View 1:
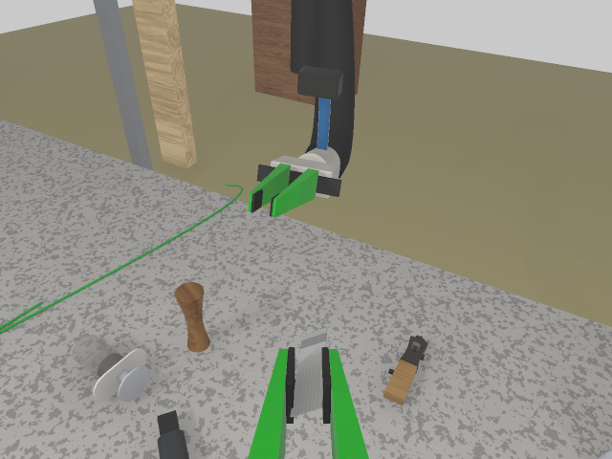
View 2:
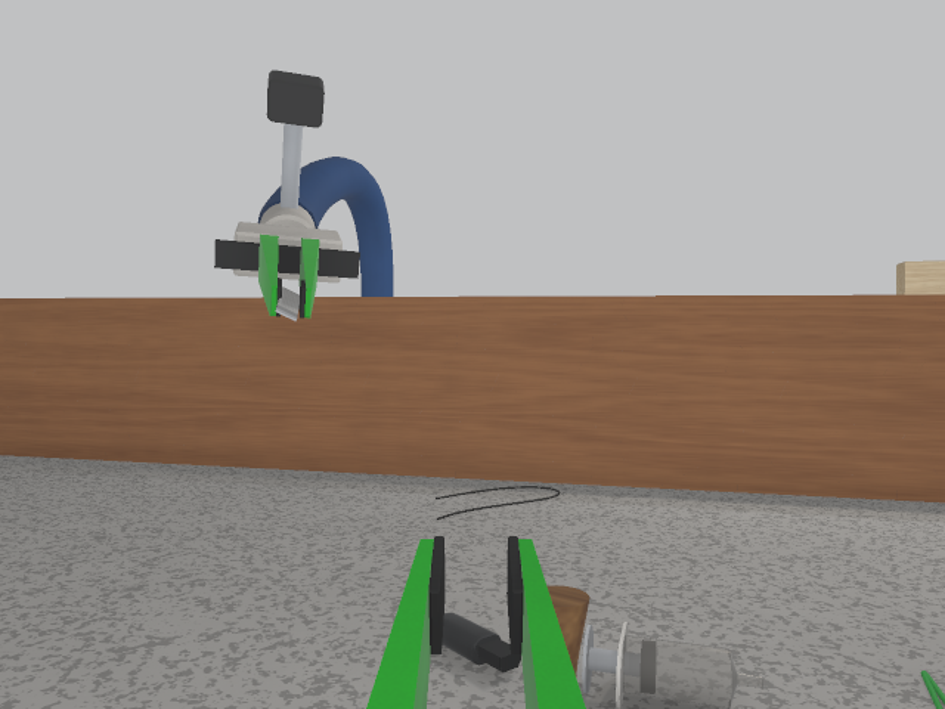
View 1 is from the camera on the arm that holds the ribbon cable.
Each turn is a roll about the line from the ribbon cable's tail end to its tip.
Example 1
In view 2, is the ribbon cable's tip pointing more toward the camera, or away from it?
Toward
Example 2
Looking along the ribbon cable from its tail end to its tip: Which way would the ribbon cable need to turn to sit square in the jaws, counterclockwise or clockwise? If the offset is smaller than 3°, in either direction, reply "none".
Clockwise
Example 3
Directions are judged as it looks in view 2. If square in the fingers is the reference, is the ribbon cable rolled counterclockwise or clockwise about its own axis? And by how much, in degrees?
23° clockwise
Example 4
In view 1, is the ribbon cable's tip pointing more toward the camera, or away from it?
Away
